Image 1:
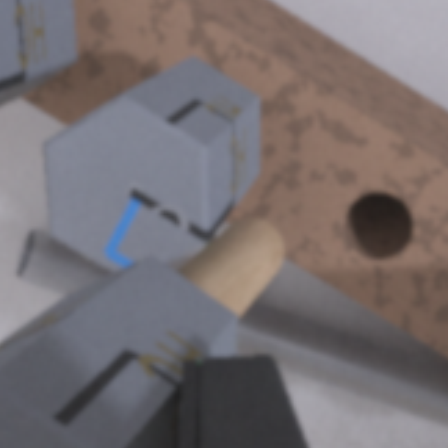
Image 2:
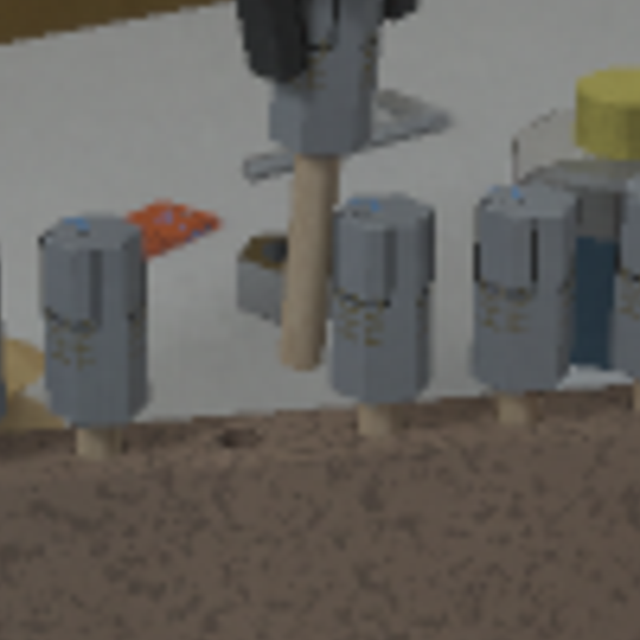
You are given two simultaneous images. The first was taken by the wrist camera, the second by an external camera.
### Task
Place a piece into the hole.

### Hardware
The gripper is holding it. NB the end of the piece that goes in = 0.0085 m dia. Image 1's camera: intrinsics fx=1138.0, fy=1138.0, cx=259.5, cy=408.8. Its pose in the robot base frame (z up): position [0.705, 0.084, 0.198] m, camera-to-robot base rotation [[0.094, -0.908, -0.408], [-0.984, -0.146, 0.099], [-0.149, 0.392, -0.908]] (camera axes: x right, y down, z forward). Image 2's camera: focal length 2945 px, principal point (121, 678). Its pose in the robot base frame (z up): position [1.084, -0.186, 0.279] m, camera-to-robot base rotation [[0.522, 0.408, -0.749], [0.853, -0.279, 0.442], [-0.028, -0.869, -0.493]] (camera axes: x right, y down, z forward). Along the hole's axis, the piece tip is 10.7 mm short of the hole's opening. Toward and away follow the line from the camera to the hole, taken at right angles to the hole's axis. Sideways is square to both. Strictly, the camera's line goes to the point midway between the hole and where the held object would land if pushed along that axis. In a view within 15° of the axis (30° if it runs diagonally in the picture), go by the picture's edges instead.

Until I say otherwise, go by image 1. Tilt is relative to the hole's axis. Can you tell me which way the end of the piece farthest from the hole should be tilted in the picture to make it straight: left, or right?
Right
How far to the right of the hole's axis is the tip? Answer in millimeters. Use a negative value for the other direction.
-14.1
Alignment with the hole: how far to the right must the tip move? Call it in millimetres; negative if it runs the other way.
14.1
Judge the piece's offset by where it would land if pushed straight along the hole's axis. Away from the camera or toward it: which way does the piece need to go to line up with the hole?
toward
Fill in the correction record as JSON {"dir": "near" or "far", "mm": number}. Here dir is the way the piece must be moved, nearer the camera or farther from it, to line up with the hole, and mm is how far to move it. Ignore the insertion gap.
{"dir": "near", "mm": 6.4}
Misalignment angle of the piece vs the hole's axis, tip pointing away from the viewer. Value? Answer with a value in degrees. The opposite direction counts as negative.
1
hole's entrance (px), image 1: (378, 226)
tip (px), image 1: (251, 250)
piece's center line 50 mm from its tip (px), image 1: (126, 377)
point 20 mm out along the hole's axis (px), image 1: (368, 268)
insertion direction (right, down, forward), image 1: [0.15, -0.39, 0.91]
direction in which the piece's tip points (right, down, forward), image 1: [0.21, -0.35, 0.91]
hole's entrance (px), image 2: (240, 437)
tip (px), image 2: (301, 361)
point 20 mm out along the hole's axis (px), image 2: (239, 337)
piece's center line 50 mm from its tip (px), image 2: (322, 102)
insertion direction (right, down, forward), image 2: [0.03, 0.87, 0.49]
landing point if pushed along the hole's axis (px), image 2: (300, 413)
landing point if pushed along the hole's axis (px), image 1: (264, 229)
